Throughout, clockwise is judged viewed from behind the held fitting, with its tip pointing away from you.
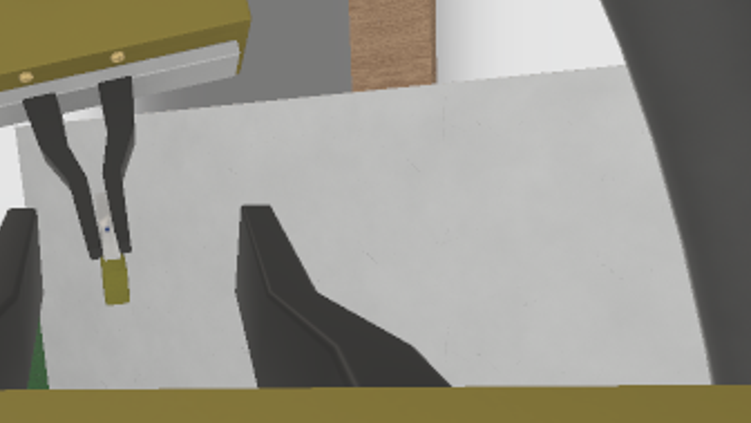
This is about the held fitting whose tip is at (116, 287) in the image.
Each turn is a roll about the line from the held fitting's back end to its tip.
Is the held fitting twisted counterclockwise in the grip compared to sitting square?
Yes
